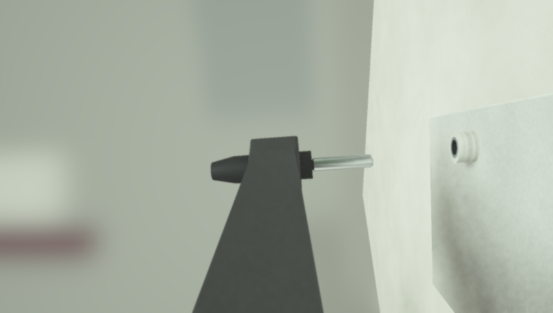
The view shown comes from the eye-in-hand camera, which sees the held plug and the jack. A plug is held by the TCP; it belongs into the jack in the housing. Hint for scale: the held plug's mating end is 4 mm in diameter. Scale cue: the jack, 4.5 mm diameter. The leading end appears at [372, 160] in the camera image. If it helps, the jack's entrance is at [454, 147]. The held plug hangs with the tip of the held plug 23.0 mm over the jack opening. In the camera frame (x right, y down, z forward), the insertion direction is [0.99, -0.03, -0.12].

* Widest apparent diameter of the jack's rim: 16 px
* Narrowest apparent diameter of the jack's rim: 6 px
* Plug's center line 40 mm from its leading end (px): [239, 169]
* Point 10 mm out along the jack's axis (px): [418, 148]
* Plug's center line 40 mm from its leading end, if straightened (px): [240, 164]
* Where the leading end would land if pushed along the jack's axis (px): [453, 158]

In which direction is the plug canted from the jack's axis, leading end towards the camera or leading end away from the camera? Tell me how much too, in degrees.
Away, 3°

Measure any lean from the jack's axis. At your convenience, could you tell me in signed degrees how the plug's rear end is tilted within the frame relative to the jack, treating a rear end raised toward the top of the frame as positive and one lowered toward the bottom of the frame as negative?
-2°

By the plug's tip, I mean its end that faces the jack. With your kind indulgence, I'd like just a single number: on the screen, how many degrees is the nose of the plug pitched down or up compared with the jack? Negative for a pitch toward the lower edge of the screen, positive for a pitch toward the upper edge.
+2°
